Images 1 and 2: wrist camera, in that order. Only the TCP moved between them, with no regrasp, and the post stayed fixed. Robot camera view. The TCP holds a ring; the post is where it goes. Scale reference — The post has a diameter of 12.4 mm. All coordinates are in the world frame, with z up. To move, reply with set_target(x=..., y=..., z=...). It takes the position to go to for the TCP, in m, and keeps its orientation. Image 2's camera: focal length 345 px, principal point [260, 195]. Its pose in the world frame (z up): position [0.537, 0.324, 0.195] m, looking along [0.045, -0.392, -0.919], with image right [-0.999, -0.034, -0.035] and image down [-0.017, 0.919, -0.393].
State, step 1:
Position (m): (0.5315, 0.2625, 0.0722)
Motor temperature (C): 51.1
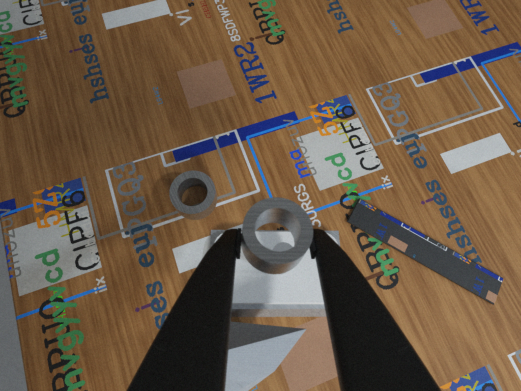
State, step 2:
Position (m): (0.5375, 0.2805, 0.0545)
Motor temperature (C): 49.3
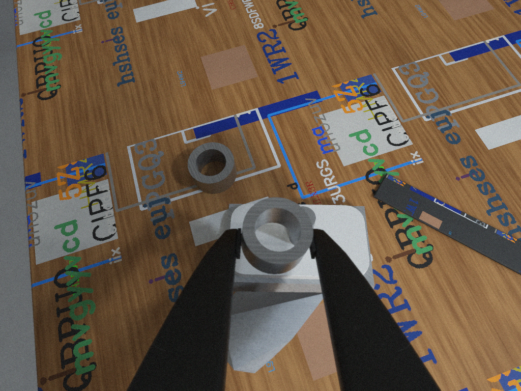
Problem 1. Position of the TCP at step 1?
(0.5315, 0.2625, 0.0722)
